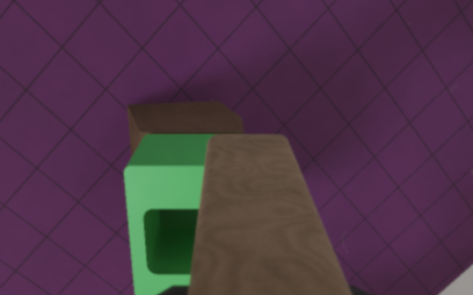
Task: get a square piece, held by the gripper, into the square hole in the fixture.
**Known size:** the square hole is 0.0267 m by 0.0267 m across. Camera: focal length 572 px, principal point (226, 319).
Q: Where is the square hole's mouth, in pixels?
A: (180, 242)
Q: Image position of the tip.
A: (247, 174)
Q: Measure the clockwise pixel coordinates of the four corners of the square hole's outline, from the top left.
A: (142, 208), (215, 208), (216, 274), (147, 274)
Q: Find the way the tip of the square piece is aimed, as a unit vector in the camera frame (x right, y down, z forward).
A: [0.00, -0.50, 0.87]
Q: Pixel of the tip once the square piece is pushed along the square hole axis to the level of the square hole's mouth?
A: (246, 163)
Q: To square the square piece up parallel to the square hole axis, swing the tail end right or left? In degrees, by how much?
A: 0°
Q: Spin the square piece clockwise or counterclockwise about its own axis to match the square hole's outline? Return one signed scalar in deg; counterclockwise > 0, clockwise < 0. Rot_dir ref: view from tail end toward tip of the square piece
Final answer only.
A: 0
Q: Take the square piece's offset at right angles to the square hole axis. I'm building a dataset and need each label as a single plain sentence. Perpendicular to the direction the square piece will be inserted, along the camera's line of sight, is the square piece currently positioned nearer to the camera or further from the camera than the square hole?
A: It is positioned nearer to the camera.
